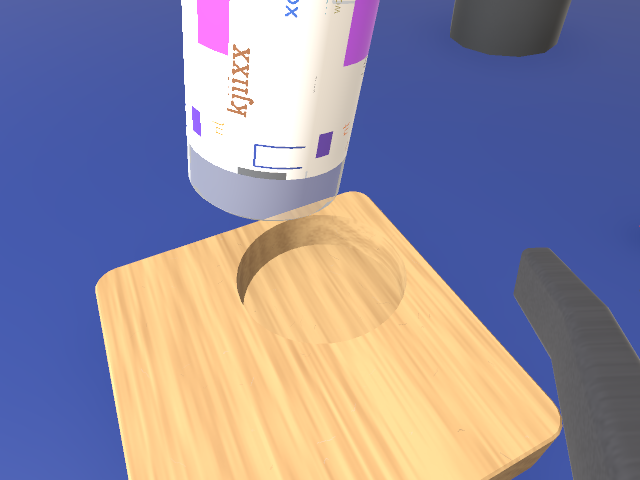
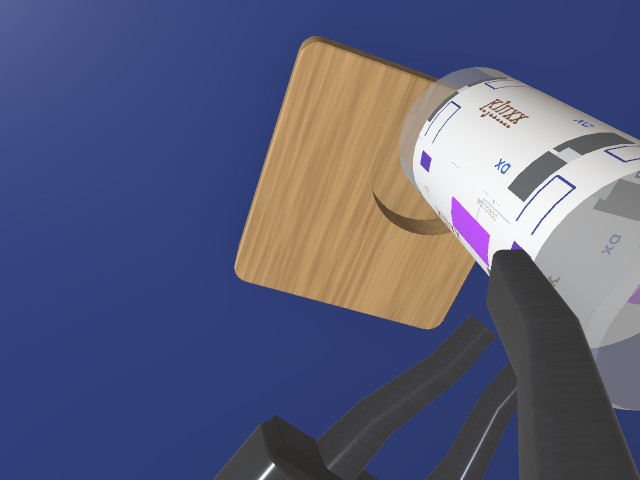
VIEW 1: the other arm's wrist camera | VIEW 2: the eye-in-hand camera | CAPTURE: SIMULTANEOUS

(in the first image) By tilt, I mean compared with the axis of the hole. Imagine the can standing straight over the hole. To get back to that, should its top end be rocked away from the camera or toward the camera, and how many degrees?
Toward the camera, 4 degrees.
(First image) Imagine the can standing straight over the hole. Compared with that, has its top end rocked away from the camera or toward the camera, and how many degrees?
Away from the camera, 4 degrees.
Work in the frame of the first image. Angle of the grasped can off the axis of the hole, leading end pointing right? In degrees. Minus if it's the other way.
-10
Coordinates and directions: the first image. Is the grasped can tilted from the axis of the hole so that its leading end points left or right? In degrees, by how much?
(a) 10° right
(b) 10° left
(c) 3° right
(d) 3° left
b
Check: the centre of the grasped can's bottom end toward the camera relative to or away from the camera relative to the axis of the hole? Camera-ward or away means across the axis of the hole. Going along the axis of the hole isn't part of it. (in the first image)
away
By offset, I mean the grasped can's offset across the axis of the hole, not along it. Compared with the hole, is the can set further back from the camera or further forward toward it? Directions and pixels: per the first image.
Further back
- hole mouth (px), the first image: (321, 270)
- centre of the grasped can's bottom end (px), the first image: (265, 179)
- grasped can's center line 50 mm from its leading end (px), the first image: (280, 8)
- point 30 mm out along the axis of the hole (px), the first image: (319, 200)
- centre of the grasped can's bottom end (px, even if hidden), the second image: (462, 135)
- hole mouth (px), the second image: (438, 175)
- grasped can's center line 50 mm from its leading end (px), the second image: (543, 200)
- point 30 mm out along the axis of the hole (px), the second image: (458, 204)
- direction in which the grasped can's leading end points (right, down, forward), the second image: [-0.21, -0.51, 0.83]
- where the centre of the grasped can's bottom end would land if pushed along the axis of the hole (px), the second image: (444, 116)
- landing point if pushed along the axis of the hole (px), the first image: (272, 236)
